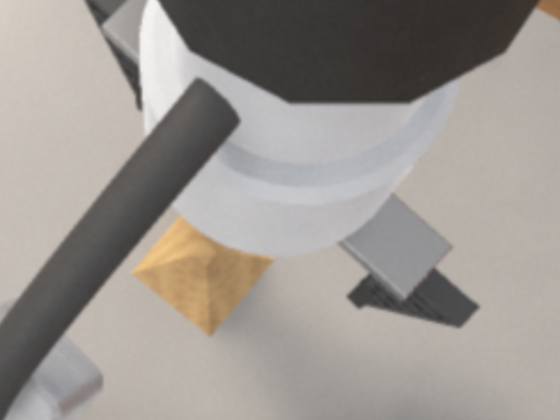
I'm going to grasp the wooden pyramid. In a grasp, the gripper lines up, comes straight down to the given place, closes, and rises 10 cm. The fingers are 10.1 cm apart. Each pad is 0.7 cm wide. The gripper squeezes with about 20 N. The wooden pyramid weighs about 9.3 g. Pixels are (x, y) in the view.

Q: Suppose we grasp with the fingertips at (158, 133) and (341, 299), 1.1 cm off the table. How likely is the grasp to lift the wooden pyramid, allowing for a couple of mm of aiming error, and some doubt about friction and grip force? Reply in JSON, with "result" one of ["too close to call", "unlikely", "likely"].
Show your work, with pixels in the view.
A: Way in: clear.
Between the pads: nothing. They close 1.0 cm to the side of it.
Answer: {"result": "unlikely"}
